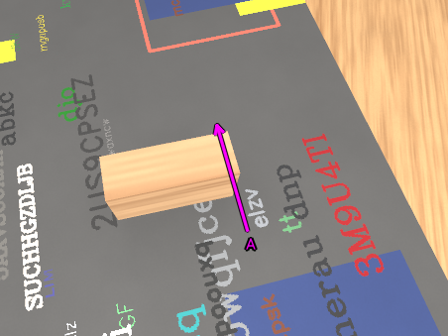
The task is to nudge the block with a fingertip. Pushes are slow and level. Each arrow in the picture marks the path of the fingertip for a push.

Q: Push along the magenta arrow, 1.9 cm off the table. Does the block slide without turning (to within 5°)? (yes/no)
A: no
